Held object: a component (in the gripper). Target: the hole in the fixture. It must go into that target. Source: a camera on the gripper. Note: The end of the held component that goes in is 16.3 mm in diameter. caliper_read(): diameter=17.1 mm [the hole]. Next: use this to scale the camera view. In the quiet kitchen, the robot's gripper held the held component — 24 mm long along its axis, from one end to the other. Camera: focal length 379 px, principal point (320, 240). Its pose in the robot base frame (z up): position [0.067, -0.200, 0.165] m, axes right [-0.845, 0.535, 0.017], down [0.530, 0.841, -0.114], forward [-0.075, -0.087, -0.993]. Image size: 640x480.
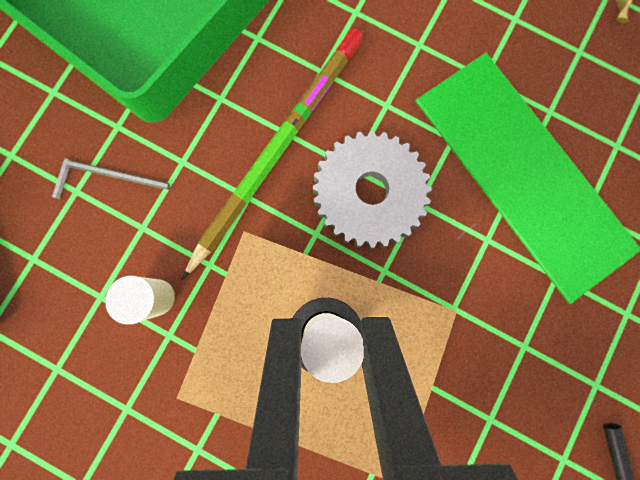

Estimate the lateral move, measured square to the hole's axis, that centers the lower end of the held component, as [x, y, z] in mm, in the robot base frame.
[0.1, 0.2, 0.0]
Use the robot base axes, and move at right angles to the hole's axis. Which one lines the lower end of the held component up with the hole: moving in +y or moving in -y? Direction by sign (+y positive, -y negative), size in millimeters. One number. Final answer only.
0
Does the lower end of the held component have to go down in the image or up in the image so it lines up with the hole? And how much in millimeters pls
0 mm
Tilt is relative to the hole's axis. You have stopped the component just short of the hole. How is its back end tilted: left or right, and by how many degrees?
Right, 2°
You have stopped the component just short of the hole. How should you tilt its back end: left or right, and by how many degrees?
Left, 2°
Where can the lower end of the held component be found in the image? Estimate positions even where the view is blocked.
(326, 336)
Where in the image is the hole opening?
(326, 336)
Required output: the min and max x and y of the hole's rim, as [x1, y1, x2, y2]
[300, 311, 351, 362]
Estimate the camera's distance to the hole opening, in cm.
13.2 cm
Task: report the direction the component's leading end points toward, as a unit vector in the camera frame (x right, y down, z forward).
[-0.06, 0.11, 0.99]
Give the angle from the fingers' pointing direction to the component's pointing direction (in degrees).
27
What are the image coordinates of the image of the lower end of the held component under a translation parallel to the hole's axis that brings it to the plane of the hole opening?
(325, 335)
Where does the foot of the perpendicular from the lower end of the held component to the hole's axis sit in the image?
(326, 337)
